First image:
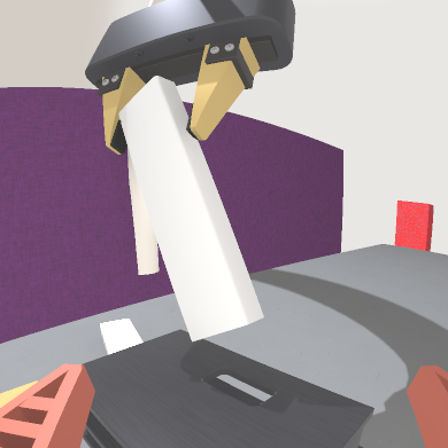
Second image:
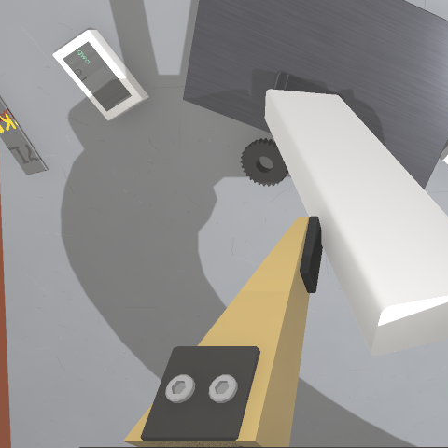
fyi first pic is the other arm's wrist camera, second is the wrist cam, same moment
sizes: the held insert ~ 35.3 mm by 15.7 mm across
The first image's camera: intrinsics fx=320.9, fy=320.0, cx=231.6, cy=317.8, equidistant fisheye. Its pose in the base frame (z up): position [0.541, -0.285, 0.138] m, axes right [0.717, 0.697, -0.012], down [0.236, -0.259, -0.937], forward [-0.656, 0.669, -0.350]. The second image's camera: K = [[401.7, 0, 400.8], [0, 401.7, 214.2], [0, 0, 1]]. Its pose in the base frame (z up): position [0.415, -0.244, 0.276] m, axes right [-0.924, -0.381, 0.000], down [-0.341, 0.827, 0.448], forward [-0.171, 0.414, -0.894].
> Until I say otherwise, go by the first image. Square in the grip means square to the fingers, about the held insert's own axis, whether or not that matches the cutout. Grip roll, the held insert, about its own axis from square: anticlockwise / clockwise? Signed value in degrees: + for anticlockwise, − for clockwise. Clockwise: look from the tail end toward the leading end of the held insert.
-13.8

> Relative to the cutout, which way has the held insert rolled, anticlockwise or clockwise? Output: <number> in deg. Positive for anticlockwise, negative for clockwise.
10.9

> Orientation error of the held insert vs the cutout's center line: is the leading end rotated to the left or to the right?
Right

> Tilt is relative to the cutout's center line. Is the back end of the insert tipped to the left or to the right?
left

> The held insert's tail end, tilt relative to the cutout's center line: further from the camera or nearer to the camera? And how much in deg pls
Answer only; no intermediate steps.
Further, 19.2°

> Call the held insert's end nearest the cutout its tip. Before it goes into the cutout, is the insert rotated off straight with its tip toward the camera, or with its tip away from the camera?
It's rotated with its tip toward the camera.

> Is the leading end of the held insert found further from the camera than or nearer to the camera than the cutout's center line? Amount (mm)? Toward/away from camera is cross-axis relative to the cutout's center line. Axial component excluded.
0.0 mm

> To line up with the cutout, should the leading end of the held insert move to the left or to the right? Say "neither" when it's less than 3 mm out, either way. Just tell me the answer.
Right

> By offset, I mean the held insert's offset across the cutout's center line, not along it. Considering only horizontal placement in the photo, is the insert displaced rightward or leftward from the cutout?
It's displaced leftward.
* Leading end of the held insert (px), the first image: x=226, y=330
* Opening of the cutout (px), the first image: x=237, y=384
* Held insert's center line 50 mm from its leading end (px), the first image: x=191, y=231
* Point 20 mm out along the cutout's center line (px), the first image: x=237, y=349
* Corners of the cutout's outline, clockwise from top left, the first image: x=199, y=377, x=224, y=365, x=277, y=390, x=254, y=406
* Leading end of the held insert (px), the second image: x=303, y=108
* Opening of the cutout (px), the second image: x=307, y=100
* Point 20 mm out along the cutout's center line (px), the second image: x=299, y=107
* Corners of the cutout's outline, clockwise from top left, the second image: x=278, y=70, x=345, y=98, x=334, y=127, x=270, y=102
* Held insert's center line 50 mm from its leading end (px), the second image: x=334, y=154
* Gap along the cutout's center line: 29.9 mm
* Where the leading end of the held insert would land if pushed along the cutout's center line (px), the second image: x=315, y=96
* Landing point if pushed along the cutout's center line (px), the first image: x=227, y=384
